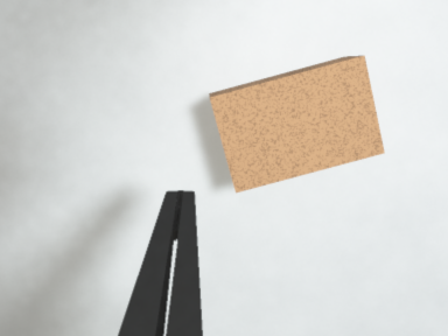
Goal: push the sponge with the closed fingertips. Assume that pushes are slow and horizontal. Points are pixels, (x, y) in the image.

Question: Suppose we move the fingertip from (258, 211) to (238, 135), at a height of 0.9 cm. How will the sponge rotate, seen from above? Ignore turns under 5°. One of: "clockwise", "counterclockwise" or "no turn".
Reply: clockwise
